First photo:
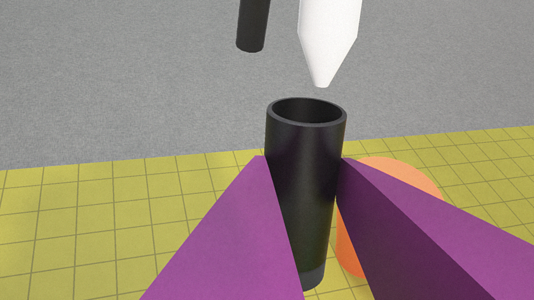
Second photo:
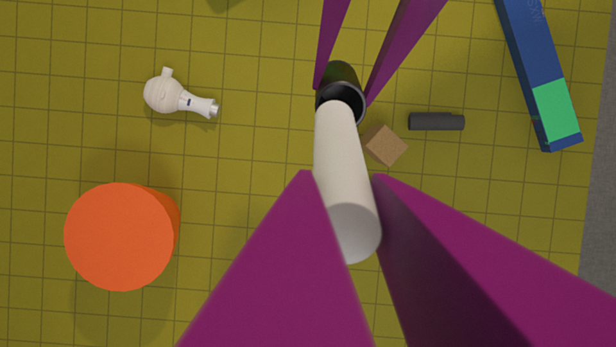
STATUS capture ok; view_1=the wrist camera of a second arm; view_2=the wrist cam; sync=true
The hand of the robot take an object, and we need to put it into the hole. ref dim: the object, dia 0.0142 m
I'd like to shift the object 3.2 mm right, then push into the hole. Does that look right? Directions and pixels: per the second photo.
Yes. It's already straight, so go ahead.
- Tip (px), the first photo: [321, 85]
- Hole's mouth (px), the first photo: [306, 109]
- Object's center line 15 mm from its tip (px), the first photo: [328, 24]
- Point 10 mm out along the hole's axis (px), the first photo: [310, 71]
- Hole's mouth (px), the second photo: [340, 107]
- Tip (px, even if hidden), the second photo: [333, 110]
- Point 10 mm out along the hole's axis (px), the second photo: [341, 114]
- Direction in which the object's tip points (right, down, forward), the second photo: [0.02, -0.37, 0.93]
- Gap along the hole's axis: 6.4 mm
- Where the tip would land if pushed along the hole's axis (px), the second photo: [332, 106]
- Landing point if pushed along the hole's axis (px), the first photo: [318, 109]
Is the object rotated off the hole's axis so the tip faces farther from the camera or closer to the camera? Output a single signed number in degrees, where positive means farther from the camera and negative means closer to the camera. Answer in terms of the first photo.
0.0
